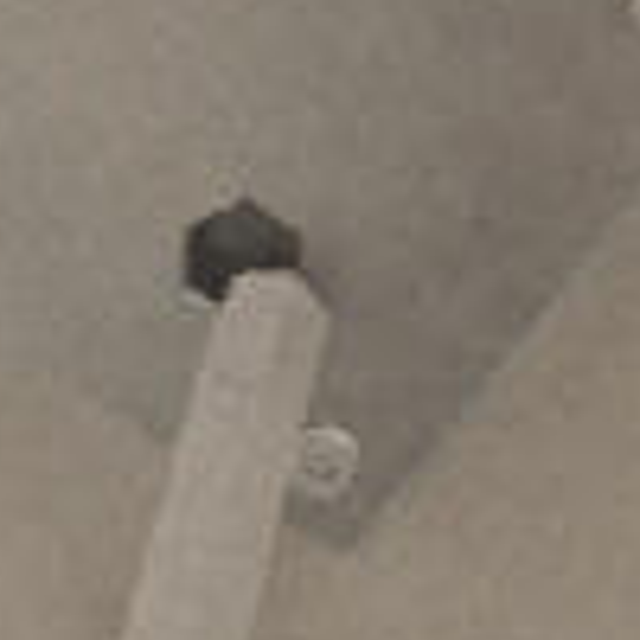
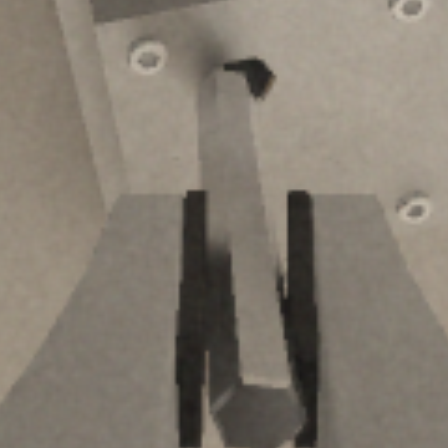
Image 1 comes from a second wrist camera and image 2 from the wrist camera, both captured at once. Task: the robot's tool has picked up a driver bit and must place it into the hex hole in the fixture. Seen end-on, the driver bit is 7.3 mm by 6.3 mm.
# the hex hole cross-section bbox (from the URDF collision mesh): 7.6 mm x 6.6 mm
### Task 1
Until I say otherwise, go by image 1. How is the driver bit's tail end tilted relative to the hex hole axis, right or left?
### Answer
Left
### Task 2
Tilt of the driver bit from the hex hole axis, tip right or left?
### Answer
Right
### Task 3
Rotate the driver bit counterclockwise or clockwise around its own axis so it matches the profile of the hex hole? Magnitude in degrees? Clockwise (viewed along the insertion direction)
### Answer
19° counterclockwise
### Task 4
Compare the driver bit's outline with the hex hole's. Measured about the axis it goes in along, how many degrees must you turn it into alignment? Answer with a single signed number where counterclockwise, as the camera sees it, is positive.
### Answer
+19 degrees
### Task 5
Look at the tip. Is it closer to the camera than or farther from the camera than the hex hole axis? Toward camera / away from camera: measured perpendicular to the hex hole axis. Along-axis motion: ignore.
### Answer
Farther
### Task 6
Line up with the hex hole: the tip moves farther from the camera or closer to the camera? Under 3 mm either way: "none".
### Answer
none
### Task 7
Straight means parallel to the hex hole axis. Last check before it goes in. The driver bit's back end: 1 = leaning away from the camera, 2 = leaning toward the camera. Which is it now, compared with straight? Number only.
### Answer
1
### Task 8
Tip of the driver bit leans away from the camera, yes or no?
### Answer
No
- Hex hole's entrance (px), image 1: [242, 265]
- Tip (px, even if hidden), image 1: [274, 307]
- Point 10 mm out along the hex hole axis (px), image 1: [227, 332]
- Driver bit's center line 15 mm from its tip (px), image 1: [225, 488]
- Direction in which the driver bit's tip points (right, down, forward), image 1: [0.20, -0.83, 0.53]
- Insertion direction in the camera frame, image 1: [0.09, -0.59, 0.80]
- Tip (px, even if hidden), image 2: [224, 93]
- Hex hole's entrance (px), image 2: [244, 82]
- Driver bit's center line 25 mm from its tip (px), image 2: [232, 166]
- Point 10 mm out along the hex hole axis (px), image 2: [260, 133]
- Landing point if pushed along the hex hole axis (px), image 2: [222, 84]
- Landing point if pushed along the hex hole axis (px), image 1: [277, 295]
